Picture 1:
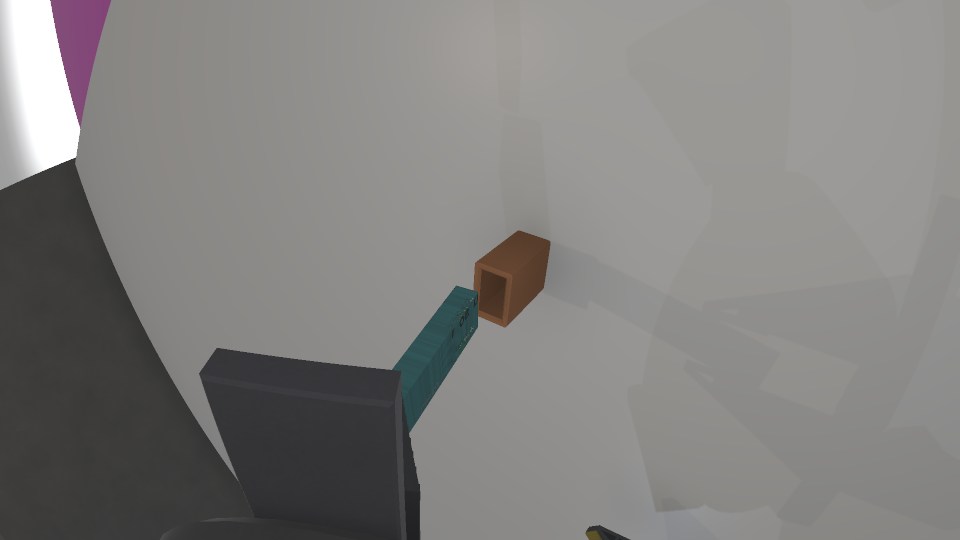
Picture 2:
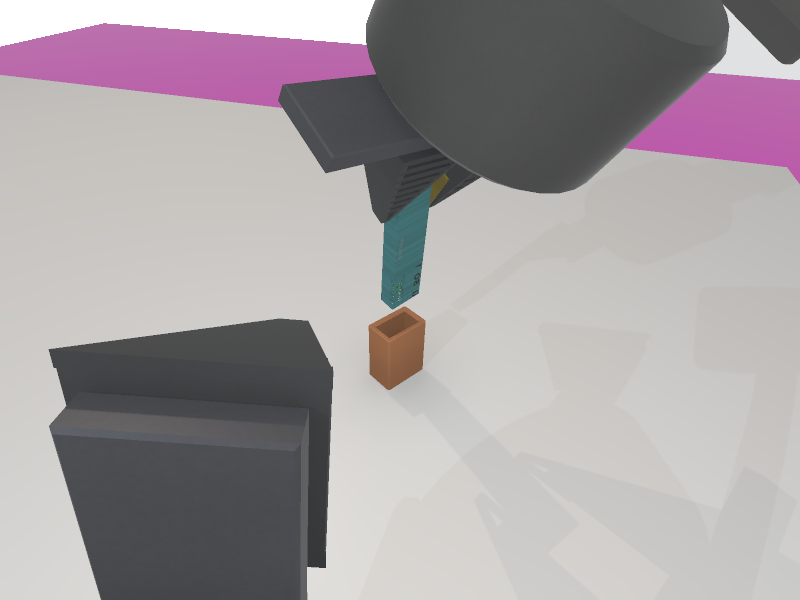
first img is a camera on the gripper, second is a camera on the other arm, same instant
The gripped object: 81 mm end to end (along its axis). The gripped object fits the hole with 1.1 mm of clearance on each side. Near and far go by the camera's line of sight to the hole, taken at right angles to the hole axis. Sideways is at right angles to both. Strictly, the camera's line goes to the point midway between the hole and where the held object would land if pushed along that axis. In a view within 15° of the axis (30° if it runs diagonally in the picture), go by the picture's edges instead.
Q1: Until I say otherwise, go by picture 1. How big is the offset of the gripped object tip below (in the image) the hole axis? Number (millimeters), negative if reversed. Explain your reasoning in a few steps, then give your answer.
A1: Leading end at (468, 305), hole at (490, 295)
Gap along the axis ≈ 13.2 mm
Pushed straight in, it lands at (487, 288)
Its miss has a component of 7.3 px up in the image
Scale that way ≈ 2.67 px/mm
Offset = 7.3 / 2.67 = 2.7 mm
Answer: -2.7
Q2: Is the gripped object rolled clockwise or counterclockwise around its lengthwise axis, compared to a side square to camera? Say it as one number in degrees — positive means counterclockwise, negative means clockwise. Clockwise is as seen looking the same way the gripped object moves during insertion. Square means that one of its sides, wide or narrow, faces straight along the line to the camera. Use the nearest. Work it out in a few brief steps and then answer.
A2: Across its leading end, its midline runs from (460, 303) to (476, 307)
Square to the camera, that would run from (460, 300) to (475, 310)
So it's rolled about 26° counterclockwise
Answer: 26
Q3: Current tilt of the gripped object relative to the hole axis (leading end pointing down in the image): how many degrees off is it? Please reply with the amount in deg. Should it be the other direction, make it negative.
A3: -10
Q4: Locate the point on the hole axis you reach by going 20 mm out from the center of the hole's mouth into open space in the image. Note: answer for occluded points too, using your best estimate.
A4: (460, 322)
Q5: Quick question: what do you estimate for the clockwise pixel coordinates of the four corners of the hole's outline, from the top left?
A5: (480, 270), (504, 279), (500, 320), (477, 311)
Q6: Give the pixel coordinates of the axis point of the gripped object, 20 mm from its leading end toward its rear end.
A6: (442, 341)
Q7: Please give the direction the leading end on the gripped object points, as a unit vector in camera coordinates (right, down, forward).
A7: [0.40, -0.54, 0.74]
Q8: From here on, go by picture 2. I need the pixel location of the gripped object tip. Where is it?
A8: (399, 297)
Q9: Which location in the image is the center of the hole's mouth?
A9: (397, 322)
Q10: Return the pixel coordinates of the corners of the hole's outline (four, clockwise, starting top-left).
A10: (375, 325), (404, 309), (418, 320), (389, 336)
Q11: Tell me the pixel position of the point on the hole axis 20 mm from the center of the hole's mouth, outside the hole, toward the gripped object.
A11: (398, 289)
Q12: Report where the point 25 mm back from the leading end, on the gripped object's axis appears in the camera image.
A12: (403, 259)
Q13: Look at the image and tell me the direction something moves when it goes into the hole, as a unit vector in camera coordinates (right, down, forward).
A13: [-0.01, 0.80, 0.61]
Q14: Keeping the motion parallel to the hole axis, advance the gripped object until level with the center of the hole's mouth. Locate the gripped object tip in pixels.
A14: (399, 319)
